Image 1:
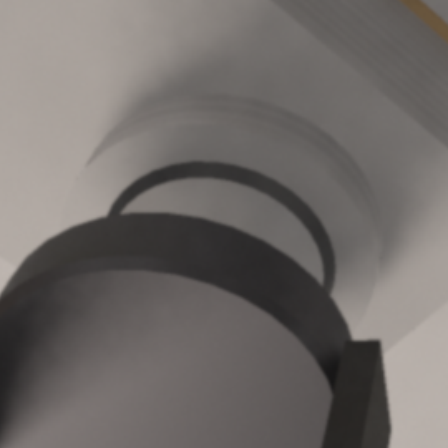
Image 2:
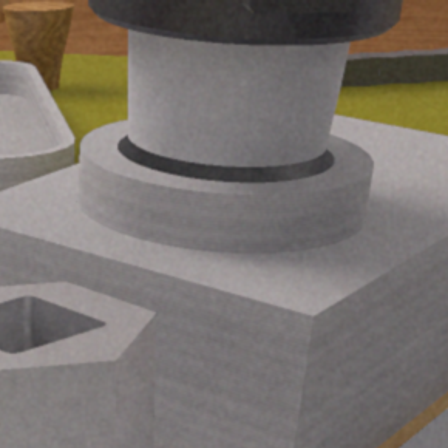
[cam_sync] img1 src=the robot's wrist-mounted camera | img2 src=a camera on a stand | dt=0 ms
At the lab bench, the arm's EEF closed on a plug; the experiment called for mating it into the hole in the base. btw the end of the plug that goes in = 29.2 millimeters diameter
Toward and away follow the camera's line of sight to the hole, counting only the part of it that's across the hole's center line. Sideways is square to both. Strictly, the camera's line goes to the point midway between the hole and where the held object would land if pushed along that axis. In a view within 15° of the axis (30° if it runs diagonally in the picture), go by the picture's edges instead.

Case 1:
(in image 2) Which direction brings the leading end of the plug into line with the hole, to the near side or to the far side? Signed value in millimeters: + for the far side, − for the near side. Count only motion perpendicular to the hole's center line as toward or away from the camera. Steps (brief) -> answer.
Image 2: leading end at (226, 138), hole at (224, 151)
Image 1: leading end at (216, 268), hole at (219, 260)
Let g be the gap along the axis, d the offset away from image 2's camera, and s the offset to the right in image 2
s ≈ 0.0 mm
In image 2 it looks 1.7 mm out along the axis: 0.97 g + 0.26 d = 1.7
In image 1 it looks 0.0 mm across the axis (right is positive): -0.99 d - 0.14 s = 0.0
Solving: g = 1.8 mm, d = 0.0 mm
So: 0.0
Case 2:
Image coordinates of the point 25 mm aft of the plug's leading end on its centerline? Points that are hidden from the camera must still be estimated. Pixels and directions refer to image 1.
(162, 403)
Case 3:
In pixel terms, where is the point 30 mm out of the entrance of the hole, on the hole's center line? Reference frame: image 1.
(154, 424)
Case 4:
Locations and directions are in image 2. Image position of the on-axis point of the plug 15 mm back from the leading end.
(238, 29)
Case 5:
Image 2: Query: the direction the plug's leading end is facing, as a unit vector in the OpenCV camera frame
[-0.01, 0.89, 0.45]
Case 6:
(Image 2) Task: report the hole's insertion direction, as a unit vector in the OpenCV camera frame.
[-0.01, 0.89, 0.45]
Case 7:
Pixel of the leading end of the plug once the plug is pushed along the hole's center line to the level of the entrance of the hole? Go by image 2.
(224, 151)
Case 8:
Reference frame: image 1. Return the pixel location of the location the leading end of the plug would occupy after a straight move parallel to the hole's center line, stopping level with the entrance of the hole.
(219, 260)
